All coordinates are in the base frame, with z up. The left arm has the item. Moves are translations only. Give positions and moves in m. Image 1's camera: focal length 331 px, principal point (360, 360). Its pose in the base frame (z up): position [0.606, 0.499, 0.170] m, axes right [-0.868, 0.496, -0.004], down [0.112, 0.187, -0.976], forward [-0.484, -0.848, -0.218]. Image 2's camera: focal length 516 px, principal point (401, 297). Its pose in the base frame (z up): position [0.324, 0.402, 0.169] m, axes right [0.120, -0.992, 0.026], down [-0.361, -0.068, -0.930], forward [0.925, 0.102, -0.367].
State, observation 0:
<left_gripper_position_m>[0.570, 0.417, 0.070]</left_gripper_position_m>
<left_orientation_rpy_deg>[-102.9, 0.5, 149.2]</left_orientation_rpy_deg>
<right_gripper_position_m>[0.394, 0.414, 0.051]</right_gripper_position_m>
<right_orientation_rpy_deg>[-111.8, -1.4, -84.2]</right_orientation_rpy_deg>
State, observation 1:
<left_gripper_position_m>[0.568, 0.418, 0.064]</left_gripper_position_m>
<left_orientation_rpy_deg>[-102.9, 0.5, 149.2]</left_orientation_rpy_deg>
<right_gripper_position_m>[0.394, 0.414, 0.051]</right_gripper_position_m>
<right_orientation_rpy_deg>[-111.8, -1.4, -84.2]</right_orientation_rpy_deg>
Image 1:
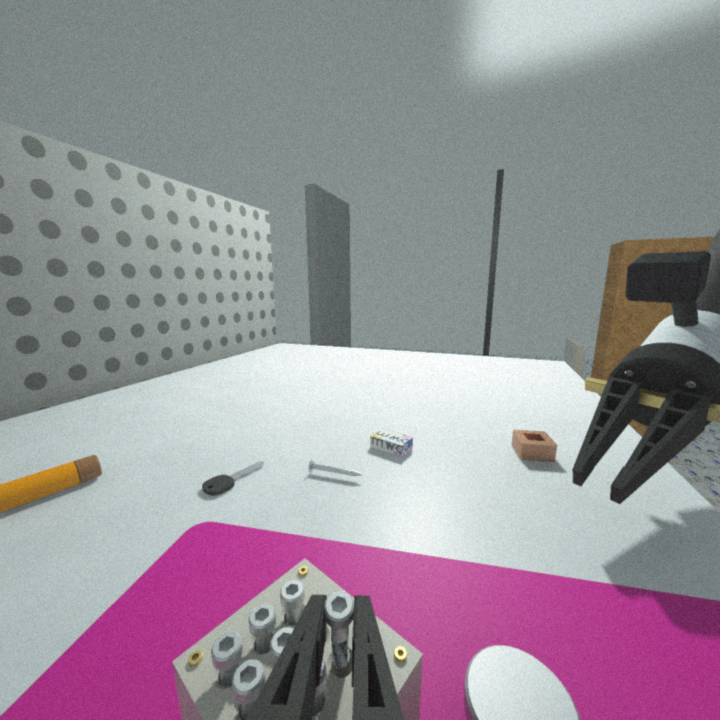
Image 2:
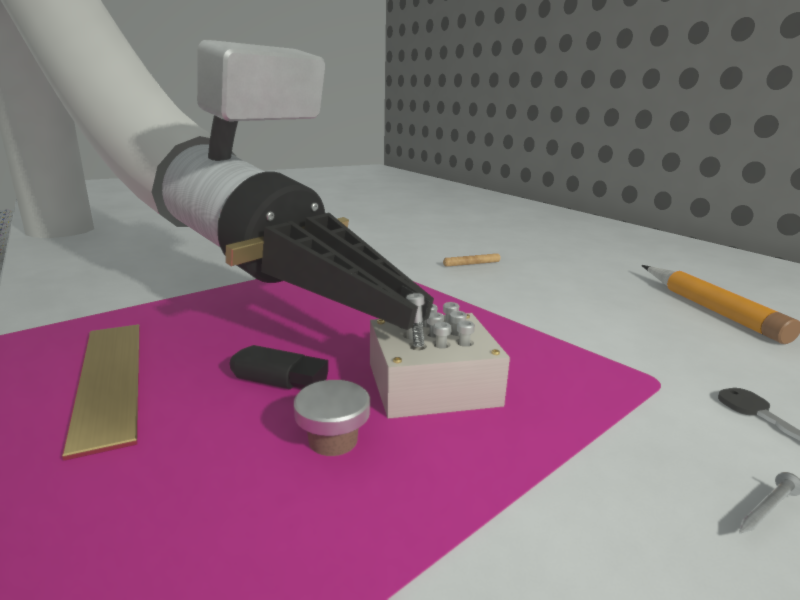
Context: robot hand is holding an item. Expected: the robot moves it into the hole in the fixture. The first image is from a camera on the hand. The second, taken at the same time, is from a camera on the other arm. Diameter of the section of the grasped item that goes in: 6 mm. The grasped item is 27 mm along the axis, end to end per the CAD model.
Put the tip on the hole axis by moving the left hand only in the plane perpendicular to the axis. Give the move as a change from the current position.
[0.000, 0.001, 0.000]
